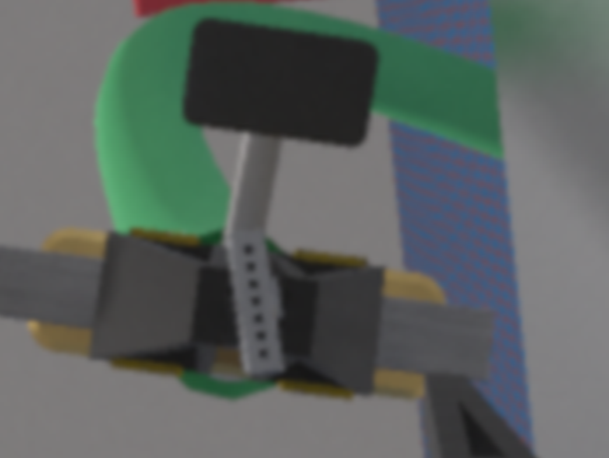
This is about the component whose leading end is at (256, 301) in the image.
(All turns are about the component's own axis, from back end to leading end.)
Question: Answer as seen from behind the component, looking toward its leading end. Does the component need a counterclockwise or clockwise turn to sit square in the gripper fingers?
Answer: counterclockwise
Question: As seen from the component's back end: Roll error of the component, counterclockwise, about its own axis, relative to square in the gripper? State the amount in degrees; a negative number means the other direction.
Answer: -15
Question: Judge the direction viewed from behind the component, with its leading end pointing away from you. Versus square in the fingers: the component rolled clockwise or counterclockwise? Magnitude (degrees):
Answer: 15° clockwise
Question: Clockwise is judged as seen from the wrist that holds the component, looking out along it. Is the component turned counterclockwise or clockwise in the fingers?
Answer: clockwise
